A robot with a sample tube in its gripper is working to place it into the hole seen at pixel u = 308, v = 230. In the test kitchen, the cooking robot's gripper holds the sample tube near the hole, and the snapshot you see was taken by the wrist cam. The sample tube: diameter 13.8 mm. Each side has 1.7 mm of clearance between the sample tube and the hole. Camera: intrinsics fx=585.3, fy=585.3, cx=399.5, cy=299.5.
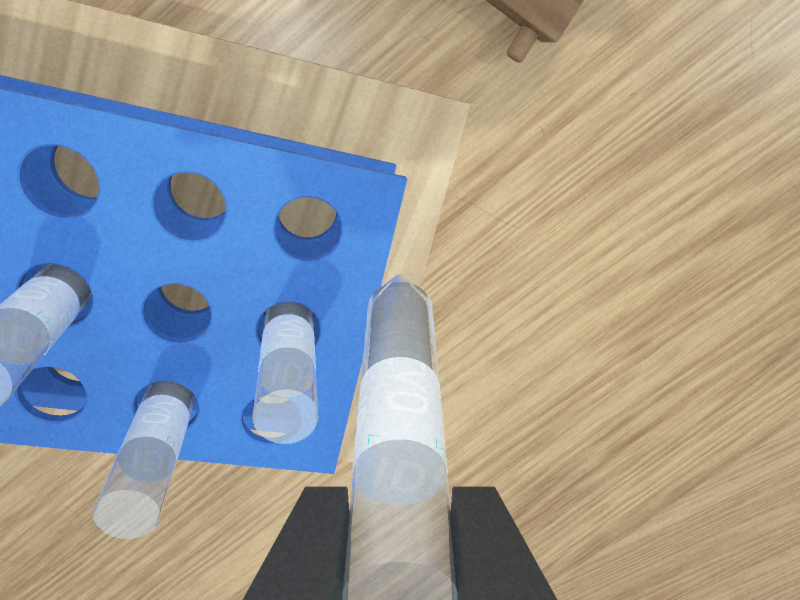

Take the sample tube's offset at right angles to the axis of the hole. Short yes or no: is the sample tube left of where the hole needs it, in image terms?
No
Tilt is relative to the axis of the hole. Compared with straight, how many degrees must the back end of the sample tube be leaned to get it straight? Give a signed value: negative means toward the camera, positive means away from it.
-6.4°
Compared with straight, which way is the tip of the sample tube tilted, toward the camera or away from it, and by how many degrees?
Toward the camera, 6.4°
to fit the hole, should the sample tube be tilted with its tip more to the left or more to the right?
left
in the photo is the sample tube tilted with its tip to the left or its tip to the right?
right
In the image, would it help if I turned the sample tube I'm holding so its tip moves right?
No
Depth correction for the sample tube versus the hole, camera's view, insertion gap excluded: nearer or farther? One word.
nearer
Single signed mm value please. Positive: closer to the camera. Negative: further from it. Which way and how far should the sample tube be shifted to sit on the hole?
9.4
